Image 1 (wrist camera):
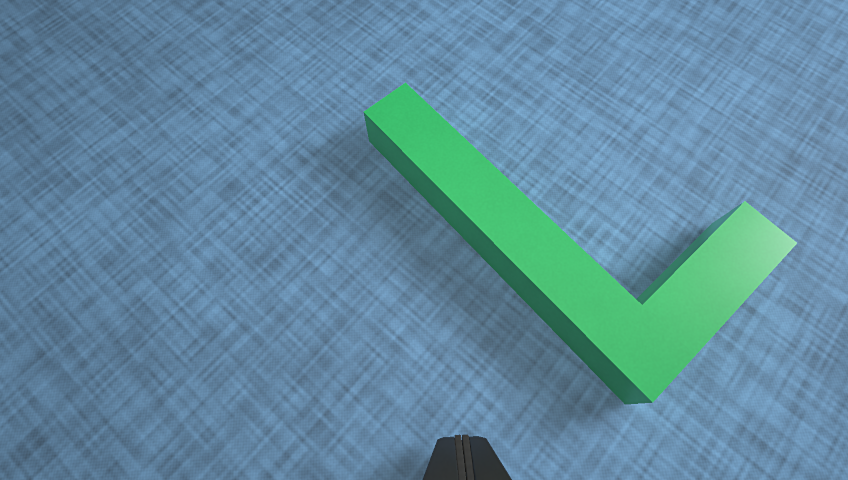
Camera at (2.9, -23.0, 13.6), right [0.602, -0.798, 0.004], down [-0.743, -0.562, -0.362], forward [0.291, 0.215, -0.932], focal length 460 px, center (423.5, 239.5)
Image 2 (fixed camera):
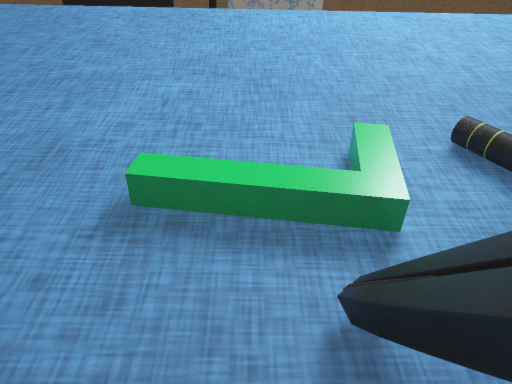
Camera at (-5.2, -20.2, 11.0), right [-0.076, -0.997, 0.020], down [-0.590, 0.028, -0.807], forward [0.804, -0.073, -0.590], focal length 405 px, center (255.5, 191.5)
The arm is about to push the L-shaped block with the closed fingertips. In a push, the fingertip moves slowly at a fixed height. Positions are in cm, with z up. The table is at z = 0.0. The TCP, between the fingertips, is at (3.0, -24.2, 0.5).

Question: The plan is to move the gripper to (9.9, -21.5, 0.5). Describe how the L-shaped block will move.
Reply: It slides, and turns clockwise by about 20° (seen from above).

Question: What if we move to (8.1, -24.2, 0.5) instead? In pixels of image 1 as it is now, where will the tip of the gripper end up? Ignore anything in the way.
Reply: (562, 294)

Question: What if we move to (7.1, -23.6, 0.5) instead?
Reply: (527, 310)

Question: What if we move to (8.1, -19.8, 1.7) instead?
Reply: (442, 195)
